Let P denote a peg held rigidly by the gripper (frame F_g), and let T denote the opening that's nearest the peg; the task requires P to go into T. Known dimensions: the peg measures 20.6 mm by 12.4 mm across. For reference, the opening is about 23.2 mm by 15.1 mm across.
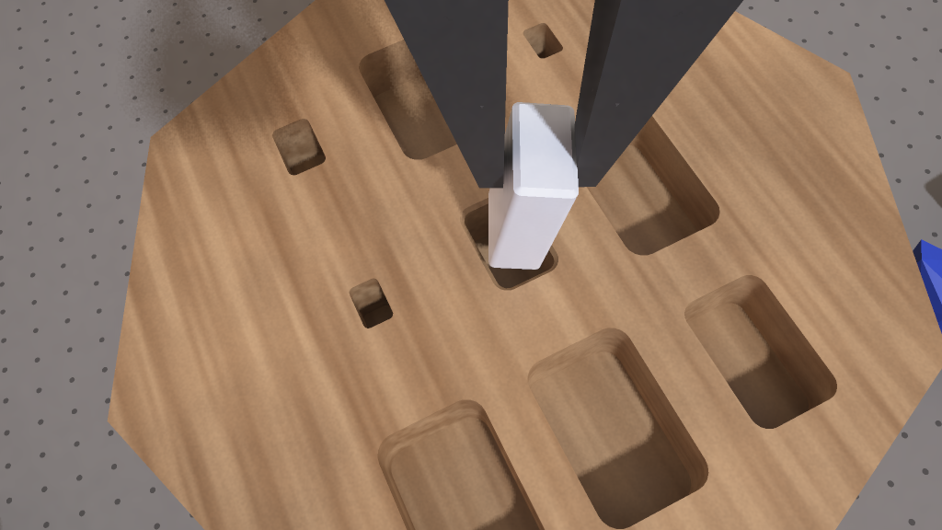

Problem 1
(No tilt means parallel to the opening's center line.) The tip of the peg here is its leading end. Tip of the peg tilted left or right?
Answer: Left
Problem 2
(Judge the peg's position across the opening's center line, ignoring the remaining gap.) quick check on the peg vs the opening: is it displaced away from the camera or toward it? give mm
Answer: away from the camera, 0.7 mm
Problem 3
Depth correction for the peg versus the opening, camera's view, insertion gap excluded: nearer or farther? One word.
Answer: nearer
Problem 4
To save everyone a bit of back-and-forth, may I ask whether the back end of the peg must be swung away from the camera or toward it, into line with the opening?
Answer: Away
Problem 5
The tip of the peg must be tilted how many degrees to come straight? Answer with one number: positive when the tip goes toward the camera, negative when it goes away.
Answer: +4°
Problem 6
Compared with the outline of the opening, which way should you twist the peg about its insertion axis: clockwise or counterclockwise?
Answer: Twist it counterclockwise.
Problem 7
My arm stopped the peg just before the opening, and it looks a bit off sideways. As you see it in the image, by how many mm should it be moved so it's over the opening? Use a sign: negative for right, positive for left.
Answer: +1.3 mm
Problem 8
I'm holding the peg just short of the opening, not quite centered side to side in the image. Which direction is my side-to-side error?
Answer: Rightward.
